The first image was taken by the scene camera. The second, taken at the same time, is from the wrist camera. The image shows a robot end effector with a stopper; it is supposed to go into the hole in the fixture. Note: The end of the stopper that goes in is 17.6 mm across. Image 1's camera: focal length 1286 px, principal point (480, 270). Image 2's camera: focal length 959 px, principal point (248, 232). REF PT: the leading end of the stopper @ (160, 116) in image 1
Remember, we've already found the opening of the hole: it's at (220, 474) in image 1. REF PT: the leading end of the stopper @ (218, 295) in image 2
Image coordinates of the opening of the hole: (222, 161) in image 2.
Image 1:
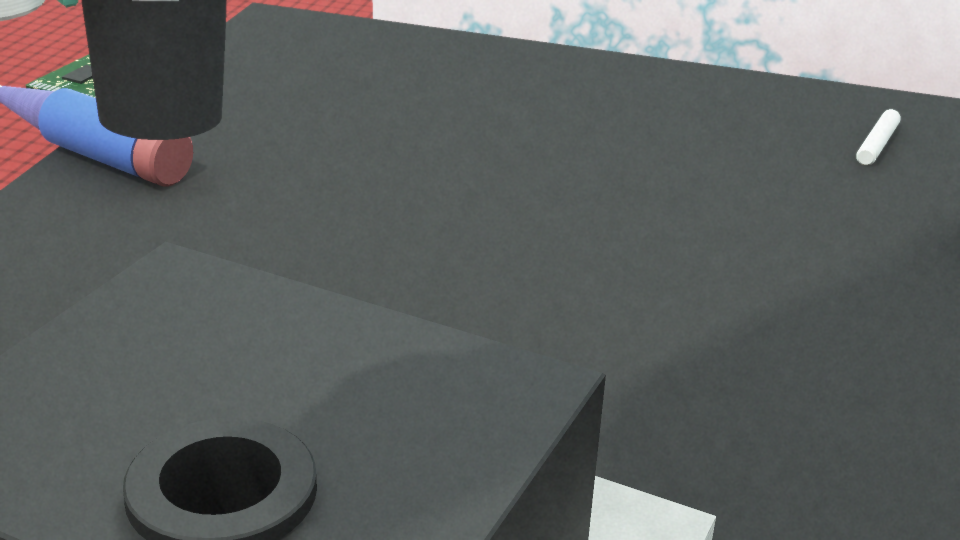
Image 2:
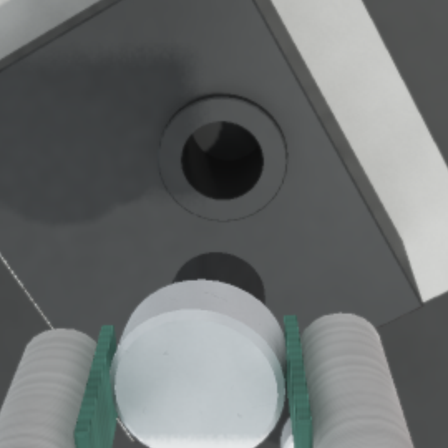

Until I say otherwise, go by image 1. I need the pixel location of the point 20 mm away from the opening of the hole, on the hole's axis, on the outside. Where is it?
(211, 366)
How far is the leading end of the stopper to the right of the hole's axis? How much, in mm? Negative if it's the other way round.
-4
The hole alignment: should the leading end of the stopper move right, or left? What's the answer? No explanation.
right
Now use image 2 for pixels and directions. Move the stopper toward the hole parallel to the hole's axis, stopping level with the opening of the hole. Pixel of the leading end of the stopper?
(231, 181)
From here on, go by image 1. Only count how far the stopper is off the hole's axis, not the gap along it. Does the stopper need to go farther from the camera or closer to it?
Closer to the camera, by 4 mm.
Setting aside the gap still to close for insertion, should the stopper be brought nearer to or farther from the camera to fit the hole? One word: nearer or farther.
nearer
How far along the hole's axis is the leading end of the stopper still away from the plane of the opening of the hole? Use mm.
58 mm
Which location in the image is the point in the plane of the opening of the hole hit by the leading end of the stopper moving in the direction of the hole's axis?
(195, 462)
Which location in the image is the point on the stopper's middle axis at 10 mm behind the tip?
(157, 42)
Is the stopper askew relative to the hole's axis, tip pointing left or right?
left
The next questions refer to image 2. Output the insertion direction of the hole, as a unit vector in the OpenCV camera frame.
[0.02, -0.38, 0.93]
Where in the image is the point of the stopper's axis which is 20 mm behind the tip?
(204, 354)
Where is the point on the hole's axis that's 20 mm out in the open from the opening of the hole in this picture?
(217, 191)
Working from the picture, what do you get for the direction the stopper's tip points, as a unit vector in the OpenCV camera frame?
[0.07, -0.38, 0.92]
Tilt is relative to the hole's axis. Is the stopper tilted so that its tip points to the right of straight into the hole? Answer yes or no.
yes
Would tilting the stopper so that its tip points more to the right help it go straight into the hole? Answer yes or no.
no
